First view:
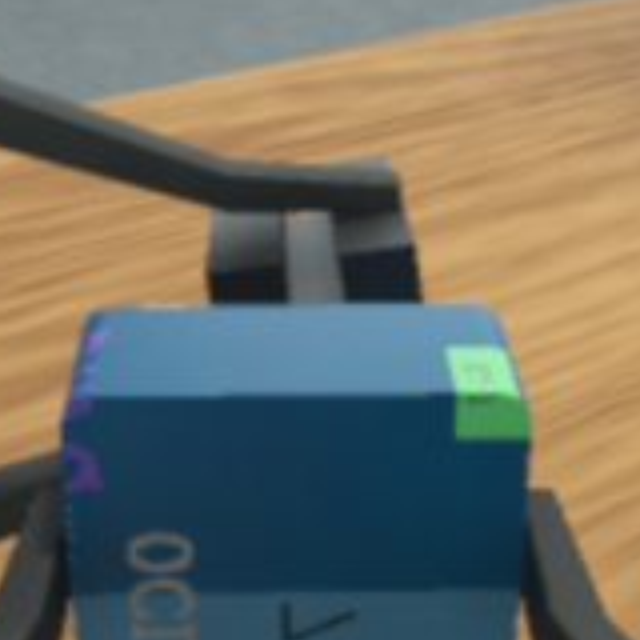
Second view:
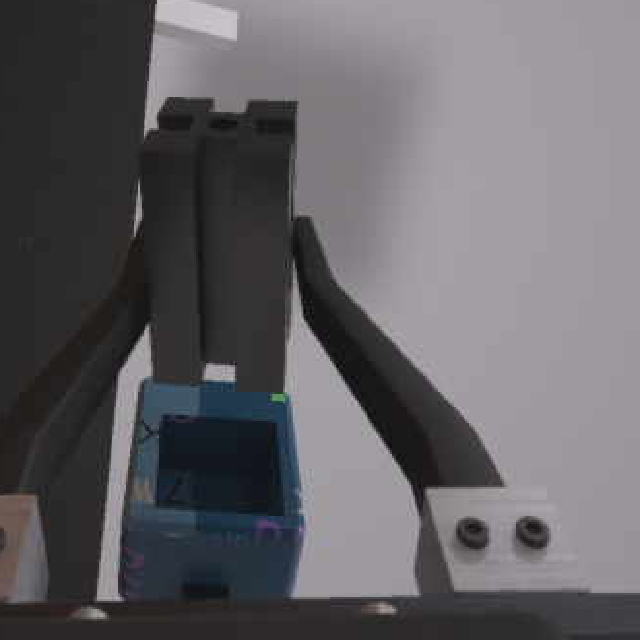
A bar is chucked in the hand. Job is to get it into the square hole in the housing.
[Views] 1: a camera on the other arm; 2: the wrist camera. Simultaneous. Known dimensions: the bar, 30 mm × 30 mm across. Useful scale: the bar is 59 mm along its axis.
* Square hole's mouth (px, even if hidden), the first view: [249, 443]
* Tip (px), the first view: [324, 358]
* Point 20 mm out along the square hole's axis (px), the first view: [250, 375]
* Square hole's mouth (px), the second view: [219, 461]
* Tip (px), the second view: [226, 347]
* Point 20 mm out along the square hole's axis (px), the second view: [227, 399]
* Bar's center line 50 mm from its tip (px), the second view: [223, 161]
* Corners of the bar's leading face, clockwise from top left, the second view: [177, 306], [291, 314], [283, 394], [153, 383]
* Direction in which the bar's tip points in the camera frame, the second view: [0.02, 0.90, 0.44]
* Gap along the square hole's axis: 27 mm
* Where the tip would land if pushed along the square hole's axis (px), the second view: [216, 430]
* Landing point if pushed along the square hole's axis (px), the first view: [332, 448]
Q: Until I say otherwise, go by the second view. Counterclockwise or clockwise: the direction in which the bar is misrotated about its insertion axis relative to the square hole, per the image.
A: clockwise
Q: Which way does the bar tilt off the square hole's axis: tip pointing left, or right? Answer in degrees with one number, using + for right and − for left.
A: 6
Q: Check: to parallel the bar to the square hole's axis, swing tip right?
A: No
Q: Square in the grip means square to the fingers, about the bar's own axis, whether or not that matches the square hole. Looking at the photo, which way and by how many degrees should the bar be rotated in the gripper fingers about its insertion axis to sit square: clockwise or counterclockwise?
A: counterclockwise, 8°
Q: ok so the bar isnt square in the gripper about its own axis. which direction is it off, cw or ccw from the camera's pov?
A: cw
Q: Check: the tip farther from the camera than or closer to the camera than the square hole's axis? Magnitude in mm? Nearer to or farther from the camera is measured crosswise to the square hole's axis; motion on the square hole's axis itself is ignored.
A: Farther, 10 mm
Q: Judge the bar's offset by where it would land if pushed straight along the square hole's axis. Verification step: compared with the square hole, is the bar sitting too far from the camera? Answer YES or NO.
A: YES
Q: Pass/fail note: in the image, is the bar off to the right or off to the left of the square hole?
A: Off to the left
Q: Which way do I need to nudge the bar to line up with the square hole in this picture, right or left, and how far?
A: Right, 2 mm
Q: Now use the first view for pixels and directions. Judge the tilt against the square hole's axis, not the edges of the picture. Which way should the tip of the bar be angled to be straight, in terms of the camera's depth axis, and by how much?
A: Away from the camera, 6°
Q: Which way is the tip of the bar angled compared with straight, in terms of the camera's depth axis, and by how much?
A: Toward the camera, 6°
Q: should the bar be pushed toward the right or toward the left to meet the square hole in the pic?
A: toward the left
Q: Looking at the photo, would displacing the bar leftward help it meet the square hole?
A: Yes
